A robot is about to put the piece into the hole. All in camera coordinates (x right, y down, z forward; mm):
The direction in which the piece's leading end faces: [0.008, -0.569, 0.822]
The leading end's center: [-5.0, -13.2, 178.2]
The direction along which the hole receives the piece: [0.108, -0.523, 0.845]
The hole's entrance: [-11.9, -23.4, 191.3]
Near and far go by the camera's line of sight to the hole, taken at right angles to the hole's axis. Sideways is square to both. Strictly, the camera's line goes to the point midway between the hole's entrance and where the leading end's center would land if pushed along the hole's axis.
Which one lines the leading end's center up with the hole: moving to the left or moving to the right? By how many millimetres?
Left, 8.8 mm
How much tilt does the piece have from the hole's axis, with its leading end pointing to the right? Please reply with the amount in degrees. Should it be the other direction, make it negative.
-6
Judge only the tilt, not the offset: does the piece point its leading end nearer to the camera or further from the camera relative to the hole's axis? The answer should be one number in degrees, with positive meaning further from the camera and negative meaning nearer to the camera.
-1
